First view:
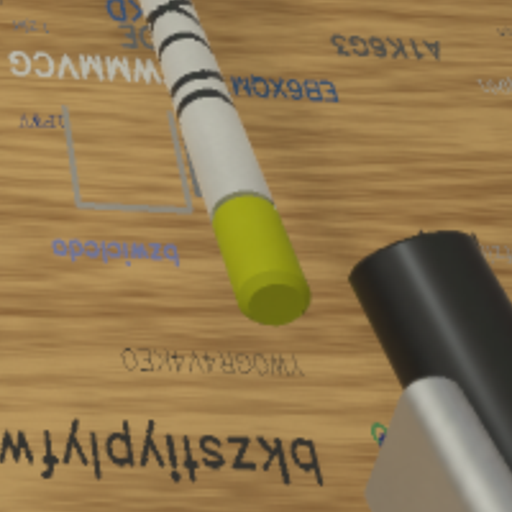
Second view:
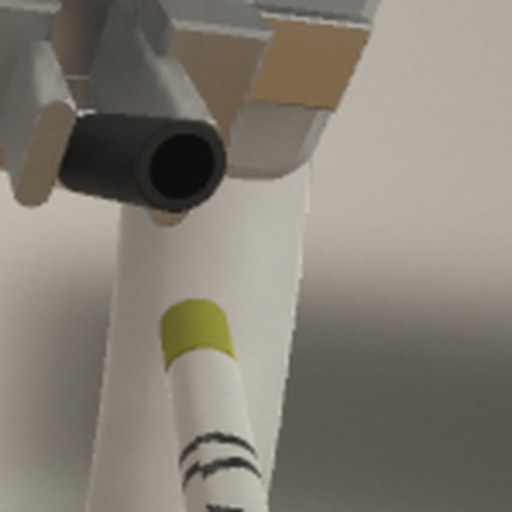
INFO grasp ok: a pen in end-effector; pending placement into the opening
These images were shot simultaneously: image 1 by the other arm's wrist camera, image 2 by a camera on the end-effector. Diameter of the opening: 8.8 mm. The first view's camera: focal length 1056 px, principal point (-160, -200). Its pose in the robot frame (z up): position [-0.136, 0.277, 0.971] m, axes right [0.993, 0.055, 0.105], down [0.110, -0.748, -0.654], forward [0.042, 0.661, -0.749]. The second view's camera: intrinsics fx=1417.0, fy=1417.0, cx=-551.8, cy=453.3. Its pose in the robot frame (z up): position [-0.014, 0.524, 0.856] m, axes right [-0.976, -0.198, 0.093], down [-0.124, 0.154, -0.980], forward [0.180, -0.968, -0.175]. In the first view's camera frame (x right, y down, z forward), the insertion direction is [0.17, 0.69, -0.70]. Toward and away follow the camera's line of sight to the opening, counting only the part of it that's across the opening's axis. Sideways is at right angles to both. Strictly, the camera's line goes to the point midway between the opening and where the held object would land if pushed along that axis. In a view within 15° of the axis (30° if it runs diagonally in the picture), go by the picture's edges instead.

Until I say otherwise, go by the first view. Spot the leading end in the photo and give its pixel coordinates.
(276, 305)
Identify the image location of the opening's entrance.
(408, 256)
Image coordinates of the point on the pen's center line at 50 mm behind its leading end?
(183, 52)
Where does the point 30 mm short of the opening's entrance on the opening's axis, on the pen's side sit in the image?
(270, 5)
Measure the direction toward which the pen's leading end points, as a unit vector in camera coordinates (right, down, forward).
[-0.09, 0.35, -0.93]
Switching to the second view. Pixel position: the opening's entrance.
(182, 166)
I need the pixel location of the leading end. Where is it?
(192, 321)
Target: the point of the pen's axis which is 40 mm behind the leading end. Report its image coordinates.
(223, 498)
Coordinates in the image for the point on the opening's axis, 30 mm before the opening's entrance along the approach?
(315, 185)
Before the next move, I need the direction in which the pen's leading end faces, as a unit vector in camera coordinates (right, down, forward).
[0.31, -0.57, 0.76]
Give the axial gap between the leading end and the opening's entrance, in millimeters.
3.6 mm
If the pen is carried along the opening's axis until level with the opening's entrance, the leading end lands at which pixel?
(179, 316)
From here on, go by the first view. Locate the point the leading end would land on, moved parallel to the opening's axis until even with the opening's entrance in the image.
(291, 338)
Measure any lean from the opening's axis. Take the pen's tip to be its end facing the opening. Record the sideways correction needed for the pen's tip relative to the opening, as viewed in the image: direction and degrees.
Right, 2°
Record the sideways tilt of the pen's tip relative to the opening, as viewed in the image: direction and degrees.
Left, 2°
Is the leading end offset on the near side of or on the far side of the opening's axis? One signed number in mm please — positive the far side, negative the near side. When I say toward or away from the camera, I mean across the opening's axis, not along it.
14.5
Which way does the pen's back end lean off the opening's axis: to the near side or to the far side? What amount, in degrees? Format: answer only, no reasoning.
Far side, 28°
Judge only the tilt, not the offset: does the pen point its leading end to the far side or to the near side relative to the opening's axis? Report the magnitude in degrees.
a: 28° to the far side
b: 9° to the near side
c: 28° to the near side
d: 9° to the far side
c
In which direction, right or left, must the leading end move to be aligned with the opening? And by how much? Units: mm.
Right, 14.3 mm
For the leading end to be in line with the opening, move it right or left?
Right
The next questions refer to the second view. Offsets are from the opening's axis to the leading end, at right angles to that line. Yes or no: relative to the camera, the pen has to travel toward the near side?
Yes
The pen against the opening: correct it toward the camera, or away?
toward the camera
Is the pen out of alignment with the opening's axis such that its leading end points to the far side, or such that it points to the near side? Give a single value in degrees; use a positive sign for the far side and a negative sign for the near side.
14
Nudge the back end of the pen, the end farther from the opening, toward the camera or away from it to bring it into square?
Away from it
